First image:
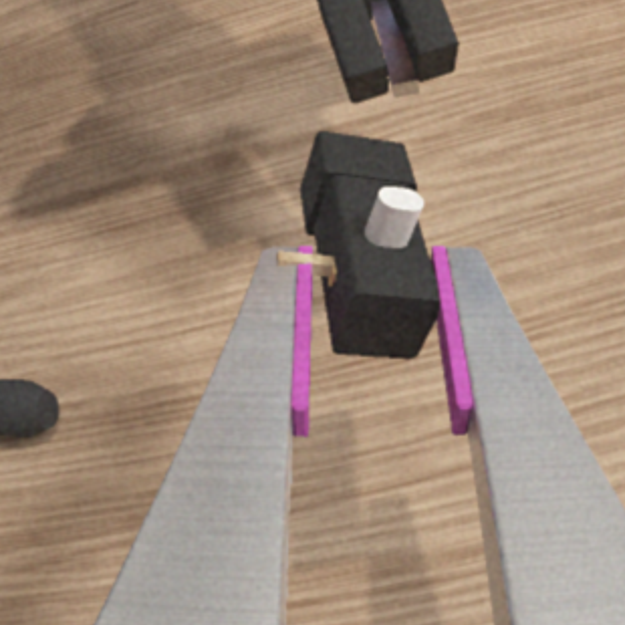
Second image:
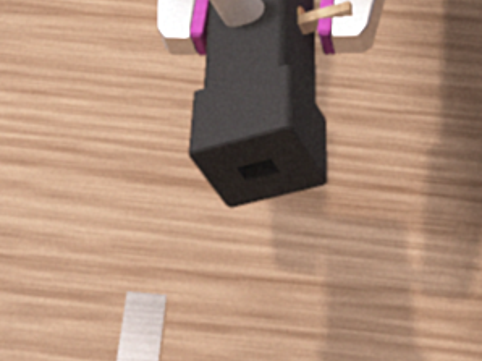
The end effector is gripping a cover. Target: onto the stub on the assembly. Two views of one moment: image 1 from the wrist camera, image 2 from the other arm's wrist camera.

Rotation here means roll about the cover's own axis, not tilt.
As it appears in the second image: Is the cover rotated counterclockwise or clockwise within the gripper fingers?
Counterclockwise
